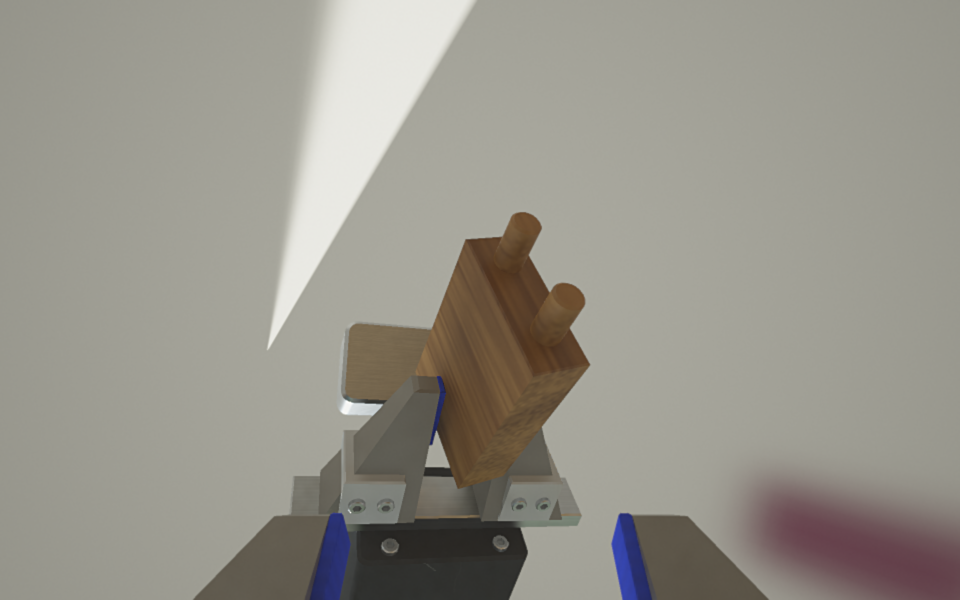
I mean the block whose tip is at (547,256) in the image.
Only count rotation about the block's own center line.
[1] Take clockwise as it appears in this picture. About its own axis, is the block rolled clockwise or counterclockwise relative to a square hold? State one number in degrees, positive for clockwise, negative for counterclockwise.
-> -15.5

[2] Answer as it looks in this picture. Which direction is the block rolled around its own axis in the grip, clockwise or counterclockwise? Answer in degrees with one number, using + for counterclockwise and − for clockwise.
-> 15.5

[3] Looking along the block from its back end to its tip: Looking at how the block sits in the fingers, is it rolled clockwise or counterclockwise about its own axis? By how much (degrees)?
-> 15.5° clockwise

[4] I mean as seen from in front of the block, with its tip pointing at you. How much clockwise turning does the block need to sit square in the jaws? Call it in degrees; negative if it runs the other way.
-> 15.5
